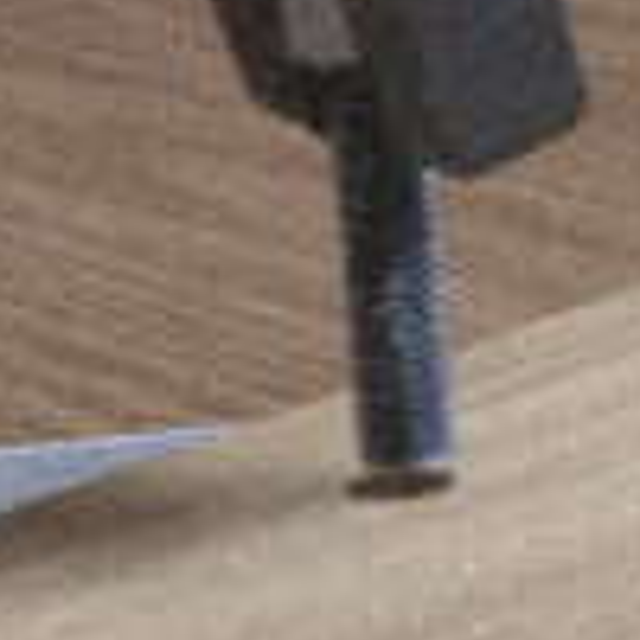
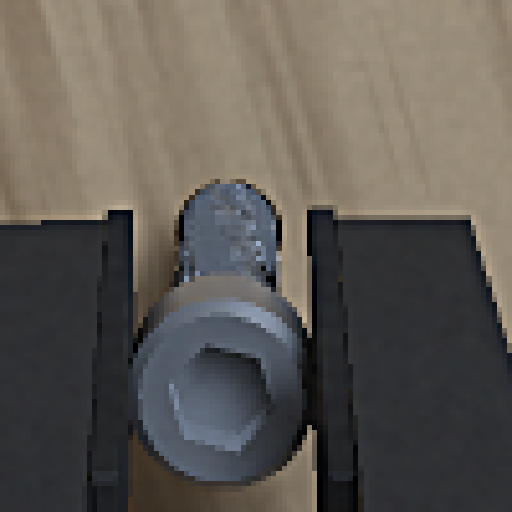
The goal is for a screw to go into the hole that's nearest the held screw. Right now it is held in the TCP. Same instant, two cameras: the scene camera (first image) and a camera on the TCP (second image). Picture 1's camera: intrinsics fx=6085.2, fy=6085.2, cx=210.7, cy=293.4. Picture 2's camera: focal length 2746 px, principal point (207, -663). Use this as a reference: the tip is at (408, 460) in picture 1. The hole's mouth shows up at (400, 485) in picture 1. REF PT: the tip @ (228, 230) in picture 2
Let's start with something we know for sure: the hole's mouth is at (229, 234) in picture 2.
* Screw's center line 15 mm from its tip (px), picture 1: (380, 150)
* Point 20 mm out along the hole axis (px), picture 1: (358, 74)
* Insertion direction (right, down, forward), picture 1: [0.11, 0.96, 0.25]
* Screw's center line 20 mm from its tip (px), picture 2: (222, 366)
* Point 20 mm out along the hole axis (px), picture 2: (231, 379)
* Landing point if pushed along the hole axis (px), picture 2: (228, 223)
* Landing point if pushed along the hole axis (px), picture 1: (410, 483)

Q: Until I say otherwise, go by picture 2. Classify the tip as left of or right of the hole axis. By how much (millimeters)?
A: 0 mm

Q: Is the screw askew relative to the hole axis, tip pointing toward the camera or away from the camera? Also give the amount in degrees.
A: Away, 1°

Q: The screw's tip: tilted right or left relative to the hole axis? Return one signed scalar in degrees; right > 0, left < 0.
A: 1
